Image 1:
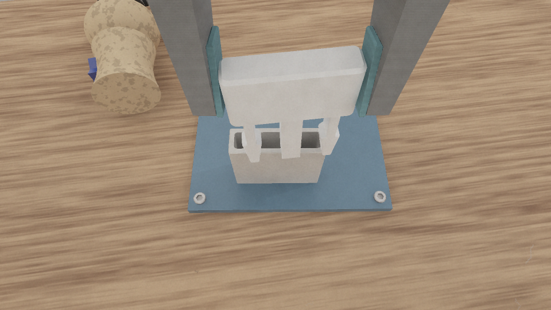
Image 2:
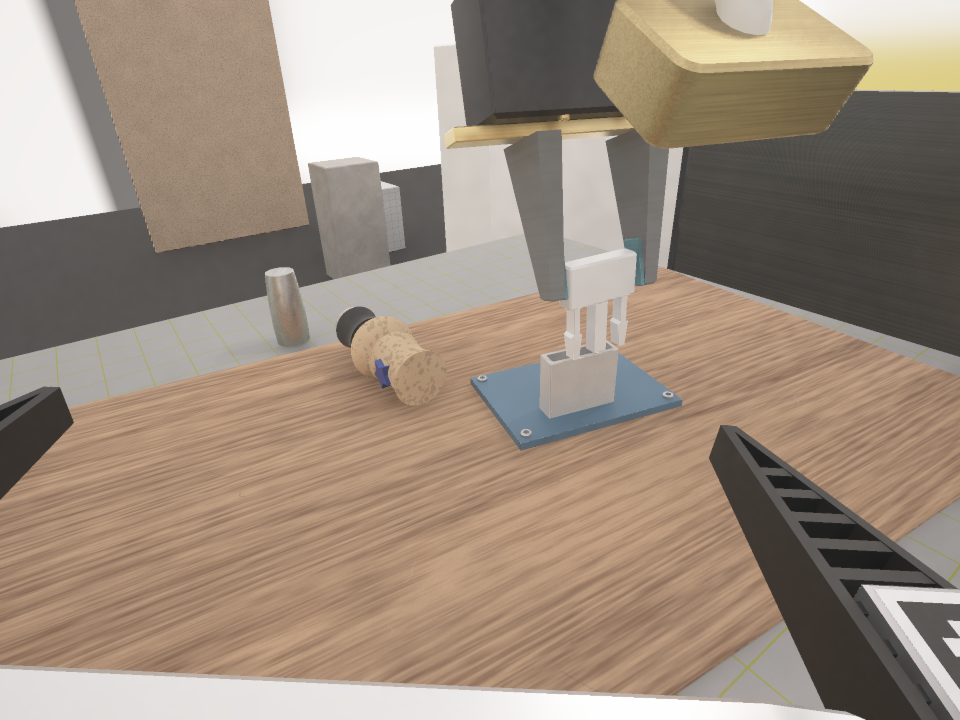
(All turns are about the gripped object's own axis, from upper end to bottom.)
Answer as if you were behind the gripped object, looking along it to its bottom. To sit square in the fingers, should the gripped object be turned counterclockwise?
No
